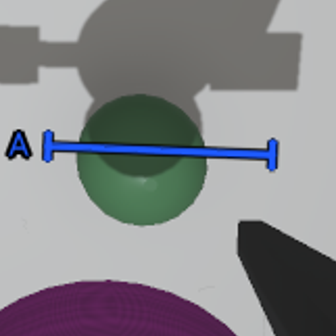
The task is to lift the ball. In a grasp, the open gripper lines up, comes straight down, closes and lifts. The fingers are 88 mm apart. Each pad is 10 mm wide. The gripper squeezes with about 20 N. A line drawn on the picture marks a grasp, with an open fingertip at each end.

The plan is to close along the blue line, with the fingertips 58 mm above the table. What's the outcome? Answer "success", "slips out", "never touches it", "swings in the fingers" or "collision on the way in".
never touches it
